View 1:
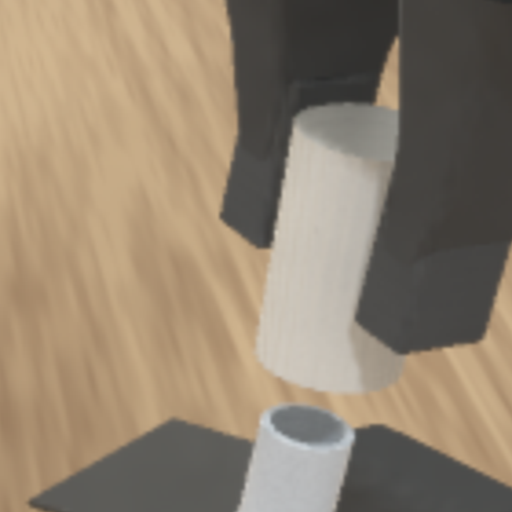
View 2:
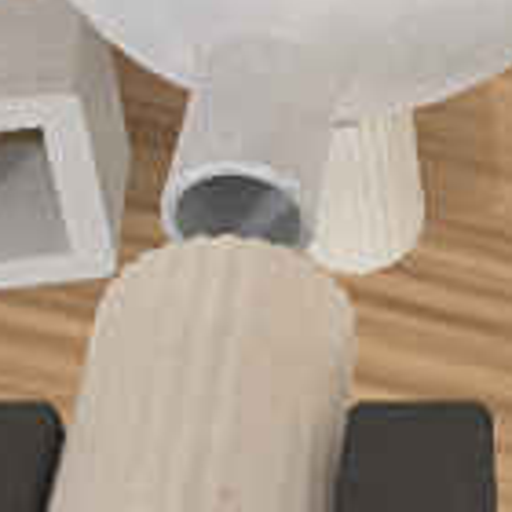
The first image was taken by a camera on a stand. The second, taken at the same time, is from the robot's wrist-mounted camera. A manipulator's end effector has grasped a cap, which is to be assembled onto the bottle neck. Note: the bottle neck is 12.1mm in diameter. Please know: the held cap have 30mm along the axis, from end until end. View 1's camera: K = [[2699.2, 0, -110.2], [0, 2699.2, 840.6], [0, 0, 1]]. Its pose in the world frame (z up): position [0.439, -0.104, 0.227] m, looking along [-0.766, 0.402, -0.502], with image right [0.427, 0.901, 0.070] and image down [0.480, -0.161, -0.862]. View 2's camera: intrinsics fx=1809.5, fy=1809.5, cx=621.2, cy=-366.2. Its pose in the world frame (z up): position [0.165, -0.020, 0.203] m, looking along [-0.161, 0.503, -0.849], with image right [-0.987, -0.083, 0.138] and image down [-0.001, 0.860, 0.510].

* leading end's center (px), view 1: [328, 360]
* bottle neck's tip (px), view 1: [308, 425]
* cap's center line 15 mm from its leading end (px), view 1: [349, 248]
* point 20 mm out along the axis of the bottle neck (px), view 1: [344, 282]
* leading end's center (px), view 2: [228, 326]
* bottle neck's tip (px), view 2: [238, 219]
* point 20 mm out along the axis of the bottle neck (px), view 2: [184, 451]
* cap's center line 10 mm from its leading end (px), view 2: [207, 445]
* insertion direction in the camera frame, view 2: [0.00, -0.50, 0.86]
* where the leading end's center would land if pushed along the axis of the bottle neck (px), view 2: [249, 231]
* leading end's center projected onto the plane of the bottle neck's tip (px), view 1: [313, 421]
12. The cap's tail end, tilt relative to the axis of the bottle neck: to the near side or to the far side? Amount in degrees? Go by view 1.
1° to the far side
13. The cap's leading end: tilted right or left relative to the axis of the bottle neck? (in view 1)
right
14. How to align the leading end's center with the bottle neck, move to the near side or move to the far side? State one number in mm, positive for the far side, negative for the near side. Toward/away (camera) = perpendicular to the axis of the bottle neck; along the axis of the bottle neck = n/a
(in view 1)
-1.4
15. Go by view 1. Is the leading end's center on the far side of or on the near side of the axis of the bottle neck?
far side
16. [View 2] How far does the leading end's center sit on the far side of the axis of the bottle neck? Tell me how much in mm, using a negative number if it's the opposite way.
1.1
